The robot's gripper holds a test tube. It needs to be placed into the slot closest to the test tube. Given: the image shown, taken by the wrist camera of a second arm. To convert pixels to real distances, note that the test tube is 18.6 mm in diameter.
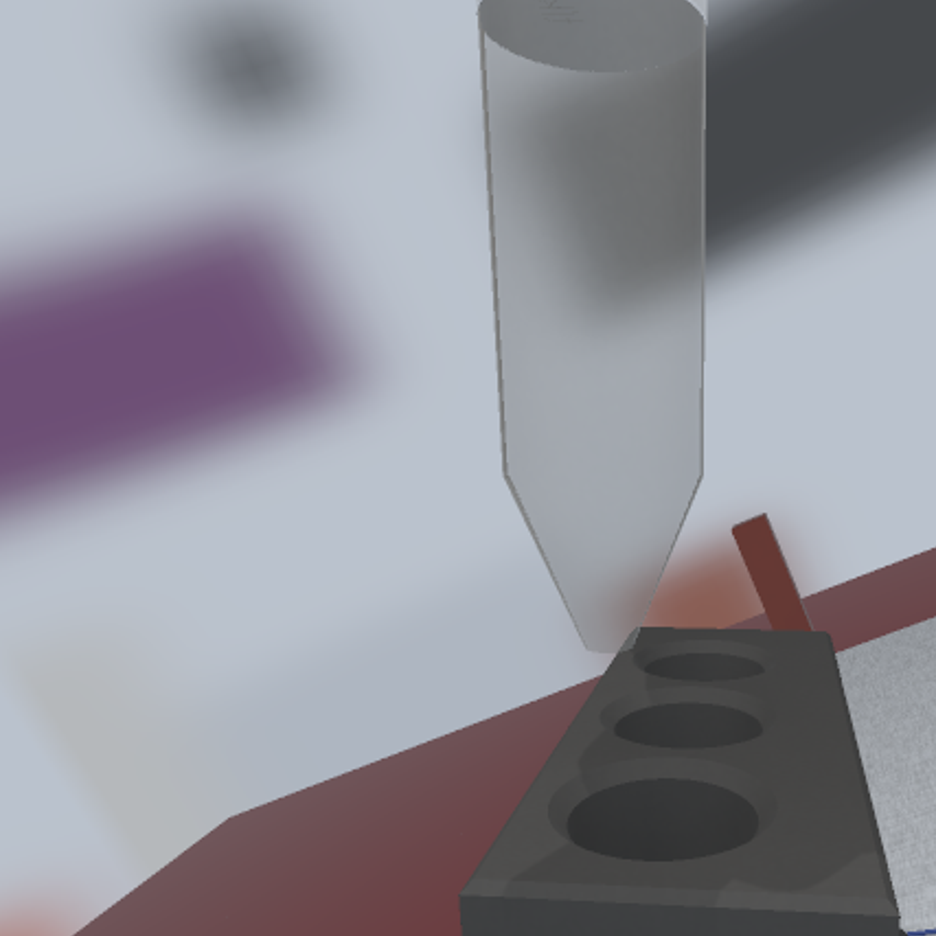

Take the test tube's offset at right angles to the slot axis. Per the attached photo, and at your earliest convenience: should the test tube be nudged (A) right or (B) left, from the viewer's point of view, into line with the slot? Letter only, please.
A
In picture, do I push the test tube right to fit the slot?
Yes
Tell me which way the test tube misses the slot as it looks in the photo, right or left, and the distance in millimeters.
Left, 5.4 millimeters
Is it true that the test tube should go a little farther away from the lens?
Yes
